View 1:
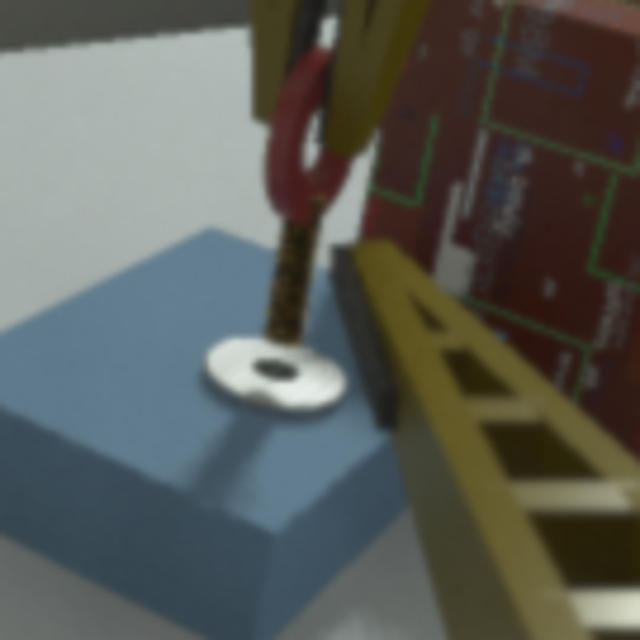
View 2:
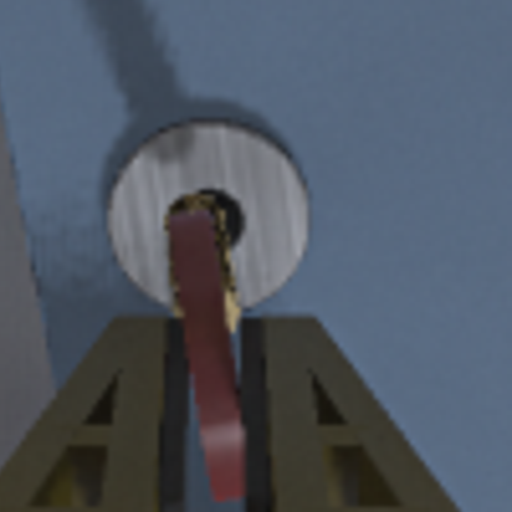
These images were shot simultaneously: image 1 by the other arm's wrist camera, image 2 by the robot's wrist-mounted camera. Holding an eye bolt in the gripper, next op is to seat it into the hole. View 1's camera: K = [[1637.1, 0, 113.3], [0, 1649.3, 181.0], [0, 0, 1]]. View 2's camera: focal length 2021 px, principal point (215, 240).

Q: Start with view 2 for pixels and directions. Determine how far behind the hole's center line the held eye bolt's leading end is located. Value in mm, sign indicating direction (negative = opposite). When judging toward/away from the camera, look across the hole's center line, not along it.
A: -2.3
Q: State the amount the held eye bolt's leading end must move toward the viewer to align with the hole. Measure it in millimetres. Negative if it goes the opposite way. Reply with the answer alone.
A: -2.3
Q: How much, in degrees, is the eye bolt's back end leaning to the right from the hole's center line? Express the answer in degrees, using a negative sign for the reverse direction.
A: 4
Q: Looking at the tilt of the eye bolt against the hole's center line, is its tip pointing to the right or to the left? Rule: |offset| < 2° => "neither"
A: left
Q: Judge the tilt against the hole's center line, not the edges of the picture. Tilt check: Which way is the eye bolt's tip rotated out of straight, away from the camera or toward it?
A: The tip is rotated 3° toward the camera.
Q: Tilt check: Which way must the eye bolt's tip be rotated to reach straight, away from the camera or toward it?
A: The tip must be rotated 3° away from the camera.
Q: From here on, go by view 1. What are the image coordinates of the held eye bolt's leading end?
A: (282, 340)
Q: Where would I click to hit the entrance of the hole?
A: (276, 369)
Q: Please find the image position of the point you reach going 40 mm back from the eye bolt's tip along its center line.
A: (327, 65)
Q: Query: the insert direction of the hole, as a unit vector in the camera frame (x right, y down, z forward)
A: [-0.13, 0.93, 0.35]
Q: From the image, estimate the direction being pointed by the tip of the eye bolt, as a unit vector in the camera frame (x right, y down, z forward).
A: [-0.13, 0.95, 0.27]
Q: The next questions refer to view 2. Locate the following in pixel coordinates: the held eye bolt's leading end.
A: (193, 219)
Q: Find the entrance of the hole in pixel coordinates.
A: (209, 222)
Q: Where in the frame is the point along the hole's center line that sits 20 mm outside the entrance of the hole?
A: (208, 292)
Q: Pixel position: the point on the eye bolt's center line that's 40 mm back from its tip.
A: (220, 408)
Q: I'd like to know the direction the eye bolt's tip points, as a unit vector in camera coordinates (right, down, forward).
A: [-0.06, -0.39, 0.92]
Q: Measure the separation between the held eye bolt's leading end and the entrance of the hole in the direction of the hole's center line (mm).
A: 6.0 mm
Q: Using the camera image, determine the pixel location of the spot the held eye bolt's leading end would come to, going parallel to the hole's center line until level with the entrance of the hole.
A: (194, 200)
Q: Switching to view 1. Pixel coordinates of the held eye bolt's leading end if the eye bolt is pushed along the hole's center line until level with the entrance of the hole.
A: (274, 378)
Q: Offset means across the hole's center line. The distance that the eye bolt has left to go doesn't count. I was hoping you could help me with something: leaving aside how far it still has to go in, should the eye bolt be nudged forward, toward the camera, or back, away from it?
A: back
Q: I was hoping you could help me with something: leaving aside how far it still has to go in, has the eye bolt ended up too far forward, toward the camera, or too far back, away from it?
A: forward
